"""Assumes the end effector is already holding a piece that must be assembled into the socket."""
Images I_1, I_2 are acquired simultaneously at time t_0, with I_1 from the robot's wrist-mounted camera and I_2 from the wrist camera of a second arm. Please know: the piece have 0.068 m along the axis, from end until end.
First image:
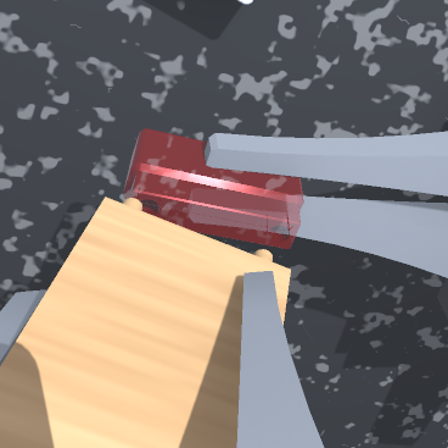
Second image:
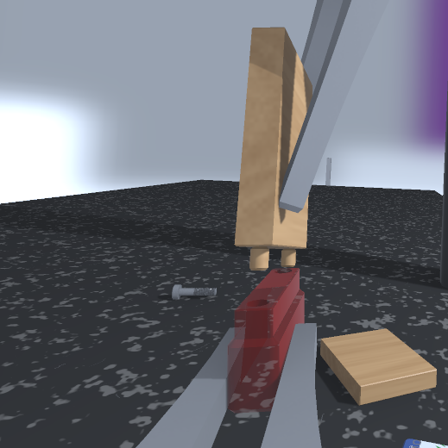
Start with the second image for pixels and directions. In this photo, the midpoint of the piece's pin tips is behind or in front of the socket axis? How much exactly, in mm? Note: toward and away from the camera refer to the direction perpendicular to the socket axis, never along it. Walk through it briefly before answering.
The second image: leading end at (275, 268), socket at (272, 285)
The first image: leading end at (199, 230), socket at (214, 221)
Let g be the gap along the axis, d the offset away from the second image's camera, and s the offset to the right in the second image
s ≈ 0.8 mm
In the second image it looks 4.6 mm out along the axis: 0.97 g + 0.25 d = 4.6
In the first image it looks -3.6 mm across the axis (right is positive): -1.0 d + 0.05 s = -3.6
Solving: g = 3.8 mm, d = 3.6 mm
Answer: 3.6 mm behind

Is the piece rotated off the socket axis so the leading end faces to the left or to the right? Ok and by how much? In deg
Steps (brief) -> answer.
Leading end at (275, 268)
50 mm back along its center line: (284, 109)
If it were straight, that would be at (274, 102)
The difference has a component of 10.1 px to the right
At about 3.28 px/mm, that's 10.1 / 3.28 = 3.1 mm
Its tail end leans asin(3.1 / 50) = 4° that way, so its leading end points to the left
Answer: 4° left

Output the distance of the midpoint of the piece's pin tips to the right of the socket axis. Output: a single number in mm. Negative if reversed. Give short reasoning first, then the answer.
Leading end at (275, 268), socket at (272, 285)
Gap along the axis ≈ 3.8 mm
Pushed straight in, it lands at (275, 281)
Its miss has a component of 3.0 px to the right
Scale that way ≈ 3.56 px/mm
Offset = 3.0 / 3.56 = 0.8 mm
Answer: 0.8

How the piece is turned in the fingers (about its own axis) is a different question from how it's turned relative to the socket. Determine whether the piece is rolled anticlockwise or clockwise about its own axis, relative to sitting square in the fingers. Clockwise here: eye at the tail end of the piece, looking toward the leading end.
clockwise

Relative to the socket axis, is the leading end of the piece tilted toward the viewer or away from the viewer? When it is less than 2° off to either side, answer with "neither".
toward

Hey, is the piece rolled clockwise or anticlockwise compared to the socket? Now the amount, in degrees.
3° clockwise
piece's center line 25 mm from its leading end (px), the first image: (169, 313)
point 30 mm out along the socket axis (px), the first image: (210, 329)
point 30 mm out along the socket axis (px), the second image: (271, 180)
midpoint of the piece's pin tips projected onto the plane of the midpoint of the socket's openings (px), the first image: (200, 218)

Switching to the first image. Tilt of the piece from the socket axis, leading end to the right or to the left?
right
